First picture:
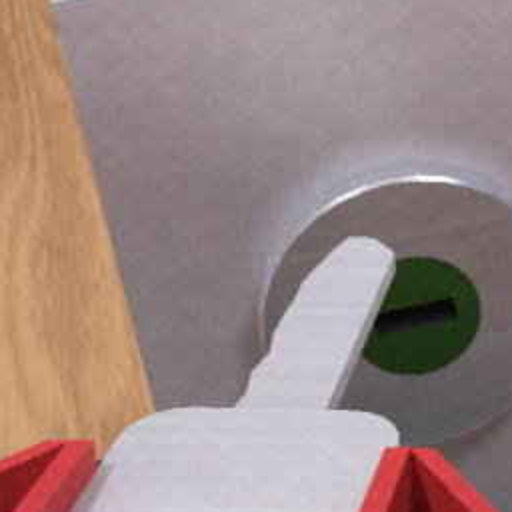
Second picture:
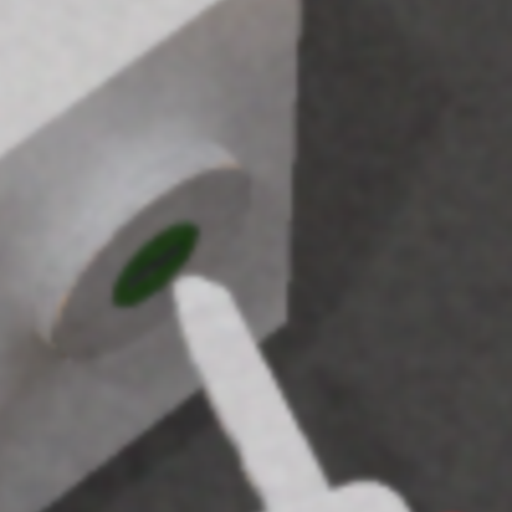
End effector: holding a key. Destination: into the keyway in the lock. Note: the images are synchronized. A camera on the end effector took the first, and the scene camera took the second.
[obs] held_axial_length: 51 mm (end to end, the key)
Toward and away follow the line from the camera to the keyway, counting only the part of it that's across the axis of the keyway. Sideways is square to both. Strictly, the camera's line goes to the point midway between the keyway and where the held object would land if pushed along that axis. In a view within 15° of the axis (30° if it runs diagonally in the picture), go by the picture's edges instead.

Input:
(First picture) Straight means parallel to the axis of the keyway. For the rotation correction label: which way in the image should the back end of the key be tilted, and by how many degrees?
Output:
Right, 17°

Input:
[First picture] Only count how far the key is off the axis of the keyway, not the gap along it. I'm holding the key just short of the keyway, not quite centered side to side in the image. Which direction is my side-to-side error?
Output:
Leftward.

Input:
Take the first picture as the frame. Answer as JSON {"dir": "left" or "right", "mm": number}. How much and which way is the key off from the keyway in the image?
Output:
{"dir": "left", "mm": 3.7}

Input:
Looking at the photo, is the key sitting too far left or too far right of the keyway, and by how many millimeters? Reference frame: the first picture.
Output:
Too far left, 3.7 mm

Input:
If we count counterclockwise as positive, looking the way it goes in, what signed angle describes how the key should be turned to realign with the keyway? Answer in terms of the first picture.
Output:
7°

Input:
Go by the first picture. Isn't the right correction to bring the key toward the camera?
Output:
No
